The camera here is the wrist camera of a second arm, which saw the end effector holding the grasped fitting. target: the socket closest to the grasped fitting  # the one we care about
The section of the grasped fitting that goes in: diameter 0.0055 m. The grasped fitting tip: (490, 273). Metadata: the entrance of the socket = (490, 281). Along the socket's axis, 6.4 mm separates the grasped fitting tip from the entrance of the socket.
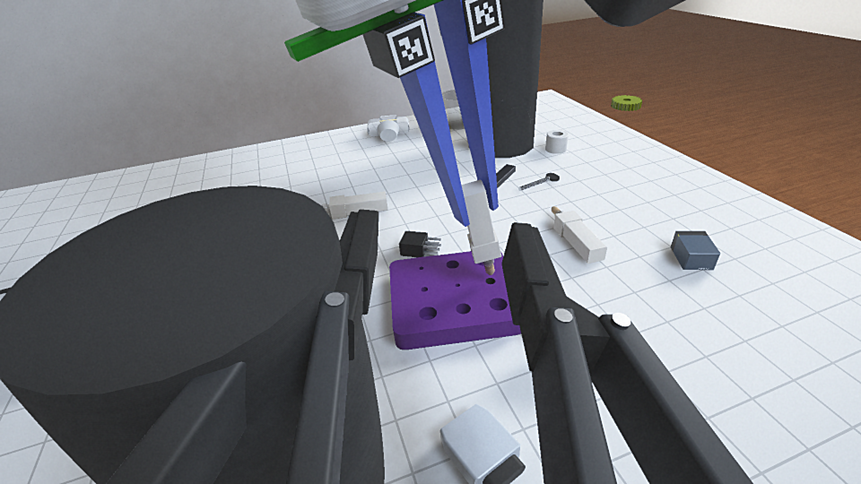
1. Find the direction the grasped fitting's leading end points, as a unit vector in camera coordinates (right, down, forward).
[0.24, 0.73, 0.64]

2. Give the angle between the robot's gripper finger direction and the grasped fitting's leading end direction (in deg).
0.0 degrees

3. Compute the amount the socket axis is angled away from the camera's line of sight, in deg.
48.7 degrees

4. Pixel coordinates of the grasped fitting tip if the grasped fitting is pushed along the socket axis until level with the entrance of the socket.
(490, 281)

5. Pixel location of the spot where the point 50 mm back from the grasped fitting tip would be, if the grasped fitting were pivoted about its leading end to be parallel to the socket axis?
(491, 202)

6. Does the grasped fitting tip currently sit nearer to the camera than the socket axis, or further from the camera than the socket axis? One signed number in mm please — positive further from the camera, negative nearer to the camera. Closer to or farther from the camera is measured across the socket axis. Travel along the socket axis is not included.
0

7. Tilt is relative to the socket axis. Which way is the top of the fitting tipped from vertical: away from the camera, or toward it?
toward

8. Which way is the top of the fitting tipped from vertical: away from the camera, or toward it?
toward

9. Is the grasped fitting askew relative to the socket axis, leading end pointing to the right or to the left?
right

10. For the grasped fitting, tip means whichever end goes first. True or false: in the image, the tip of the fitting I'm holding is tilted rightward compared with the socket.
True
